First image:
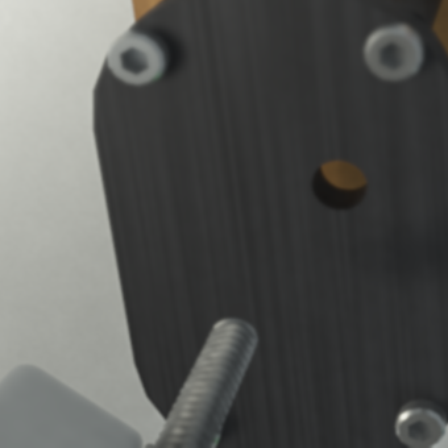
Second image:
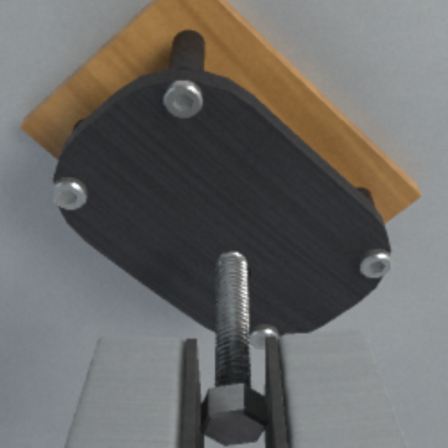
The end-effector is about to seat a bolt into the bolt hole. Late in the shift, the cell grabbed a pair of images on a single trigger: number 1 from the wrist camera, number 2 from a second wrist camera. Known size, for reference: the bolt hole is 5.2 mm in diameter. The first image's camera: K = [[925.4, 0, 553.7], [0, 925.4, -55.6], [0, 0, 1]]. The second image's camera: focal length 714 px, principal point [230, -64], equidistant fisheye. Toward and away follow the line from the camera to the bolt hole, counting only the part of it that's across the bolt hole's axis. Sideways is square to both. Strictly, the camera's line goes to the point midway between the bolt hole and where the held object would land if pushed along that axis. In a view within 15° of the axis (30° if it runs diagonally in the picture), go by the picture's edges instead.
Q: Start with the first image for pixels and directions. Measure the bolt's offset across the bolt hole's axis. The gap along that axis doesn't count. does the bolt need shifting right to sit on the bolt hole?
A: yes
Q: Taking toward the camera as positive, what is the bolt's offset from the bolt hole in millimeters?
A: -11 mm
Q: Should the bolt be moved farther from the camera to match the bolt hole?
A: No
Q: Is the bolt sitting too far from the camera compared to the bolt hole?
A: Yes
